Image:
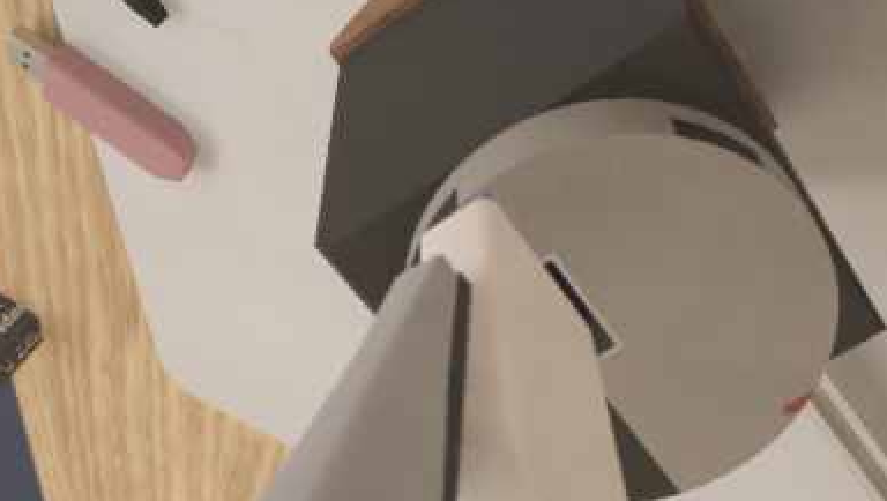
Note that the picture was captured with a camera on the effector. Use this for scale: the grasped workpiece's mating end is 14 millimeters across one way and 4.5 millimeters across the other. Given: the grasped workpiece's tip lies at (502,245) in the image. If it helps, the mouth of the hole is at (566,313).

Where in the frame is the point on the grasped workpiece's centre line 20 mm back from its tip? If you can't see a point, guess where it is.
(514,343)
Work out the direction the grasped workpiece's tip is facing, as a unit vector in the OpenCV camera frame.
[-0.04, -0.52, 0.86]
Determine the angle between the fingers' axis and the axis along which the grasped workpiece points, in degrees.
5.0
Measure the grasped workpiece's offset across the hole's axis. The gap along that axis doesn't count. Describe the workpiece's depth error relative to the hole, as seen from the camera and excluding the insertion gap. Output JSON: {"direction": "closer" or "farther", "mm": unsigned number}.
{"direction": "closer", "mm": 15}
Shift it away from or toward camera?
Away
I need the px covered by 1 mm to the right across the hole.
8.4
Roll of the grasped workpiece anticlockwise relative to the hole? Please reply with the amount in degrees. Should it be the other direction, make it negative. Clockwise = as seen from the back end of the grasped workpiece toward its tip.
-0.5
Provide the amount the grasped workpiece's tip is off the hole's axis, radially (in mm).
16
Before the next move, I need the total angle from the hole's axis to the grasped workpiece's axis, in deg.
0.0
